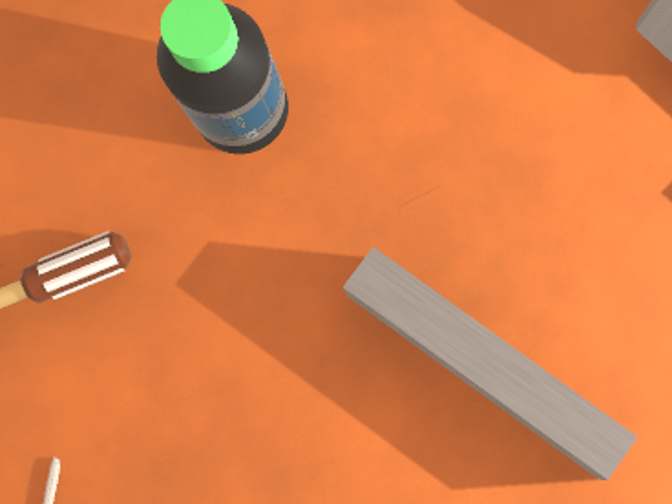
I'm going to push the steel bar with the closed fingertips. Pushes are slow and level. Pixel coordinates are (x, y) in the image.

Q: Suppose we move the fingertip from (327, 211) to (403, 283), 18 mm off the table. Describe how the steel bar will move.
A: It slides along with almost no turn.
